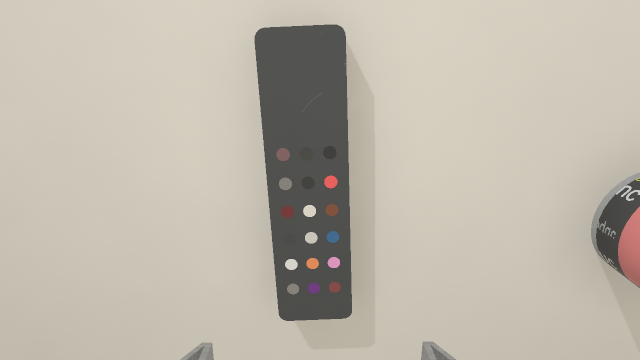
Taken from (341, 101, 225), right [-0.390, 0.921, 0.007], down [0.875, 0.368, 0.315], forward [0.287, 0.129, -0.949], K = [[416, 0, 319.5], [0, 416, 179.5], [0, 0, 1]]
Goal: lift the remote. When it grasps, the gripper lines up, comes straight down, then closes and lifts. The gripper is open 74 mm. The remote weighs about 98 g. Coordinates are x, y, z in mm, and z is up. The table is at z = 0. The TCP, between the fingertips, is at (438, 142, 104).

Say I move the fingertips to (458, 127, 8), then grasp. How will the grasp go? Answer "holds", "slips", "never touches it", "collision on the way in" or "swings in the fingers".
collision on the way in
